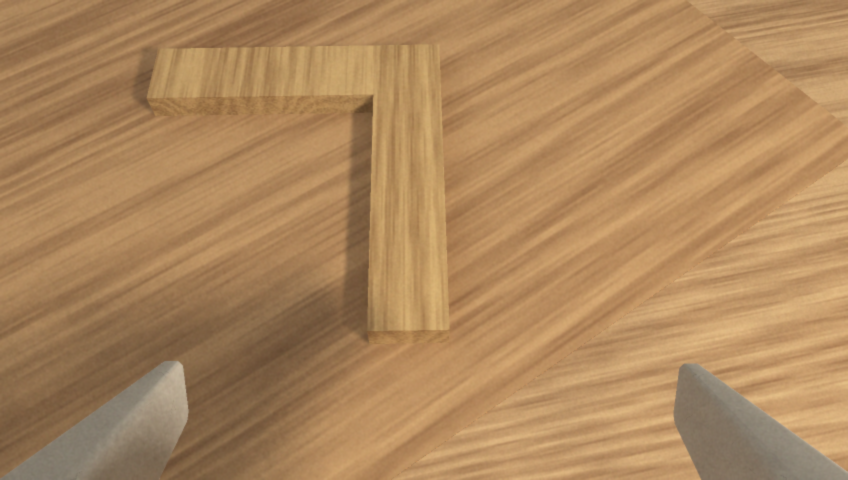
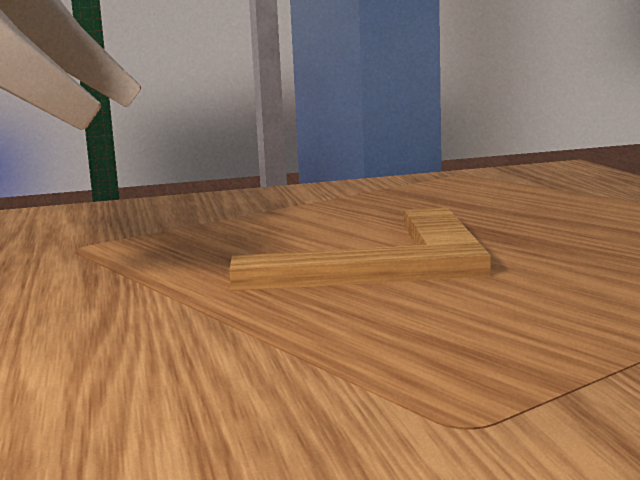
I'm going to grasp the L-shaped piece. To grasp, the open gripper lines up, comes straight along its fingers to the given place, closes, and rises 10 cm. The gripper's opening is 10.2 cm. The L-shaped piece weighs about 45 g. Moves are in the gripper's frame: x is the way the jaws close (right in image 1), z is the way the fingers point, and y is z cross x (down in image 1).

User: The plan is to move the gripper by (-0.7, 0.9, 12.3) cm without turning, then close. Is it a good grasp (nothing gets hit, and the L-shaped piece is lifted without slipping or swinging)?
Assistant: Yes

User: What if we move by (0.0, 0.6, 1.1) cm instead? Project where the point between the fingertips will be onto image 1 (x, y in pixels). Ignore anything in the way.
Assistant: (430, 388)

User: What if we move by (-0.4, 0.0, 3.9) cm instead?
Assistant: (415, 311)
